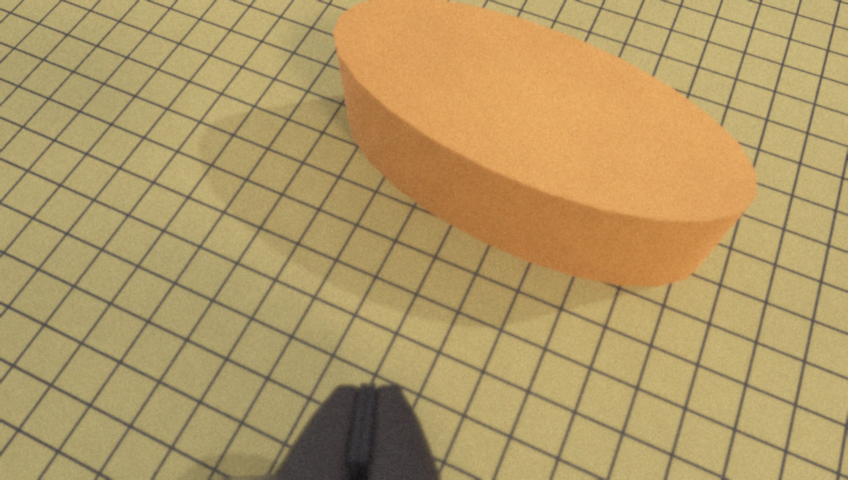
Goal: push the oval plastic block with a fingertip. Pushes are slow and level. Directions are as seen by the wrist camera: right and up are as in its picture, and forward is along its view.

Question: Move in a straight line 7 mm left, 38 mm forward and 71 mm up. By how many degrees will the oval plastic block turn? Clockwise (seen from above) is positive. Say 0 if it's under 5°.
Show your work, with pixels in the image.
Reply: The push goes from (369, 404) to (350, 44).
In the image, it goes mostly up.
The center of mass is at (522, 141). Projected to the push's height, it's at (524, 129).
The push's line passes left of the center of mass.
Pushing up, left of the center of mass, turns it clockwise.
Answer: 16
